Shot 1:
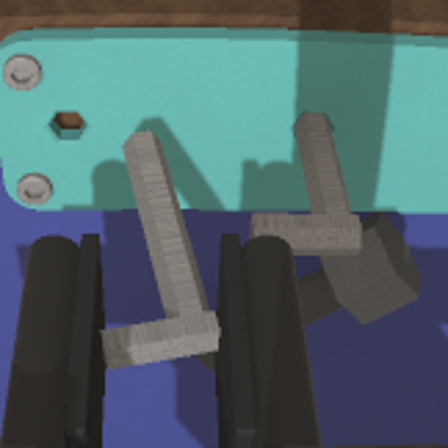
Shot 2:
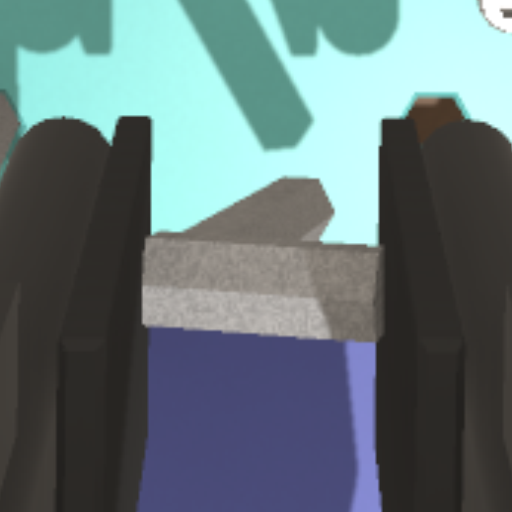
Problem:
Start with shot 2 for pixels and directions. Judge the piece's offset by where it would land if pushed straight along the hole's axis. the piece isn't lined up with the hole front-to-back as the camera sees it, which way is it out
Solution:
back, away from the camera

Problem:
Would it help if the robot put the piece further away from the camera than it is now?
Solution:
No

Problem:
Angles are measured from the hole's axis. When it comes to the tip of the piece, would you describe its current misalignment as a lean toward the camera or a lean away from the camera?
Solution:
Away

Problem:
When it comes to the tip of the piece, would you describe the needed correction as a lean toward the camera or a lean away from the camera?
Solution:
Toward

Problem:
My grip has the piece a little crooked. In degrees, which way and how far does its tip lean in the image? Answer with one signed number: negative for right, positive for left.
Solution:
-10°

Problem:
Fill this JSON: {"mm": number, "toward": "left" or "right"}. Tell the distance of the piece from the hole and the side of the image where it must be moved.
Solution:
{"mm": 13.0, "toward": "right"}

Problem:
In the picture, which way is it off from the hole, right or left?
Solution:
left

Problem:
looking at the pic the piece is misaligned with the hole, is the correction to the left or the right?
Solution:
to the right
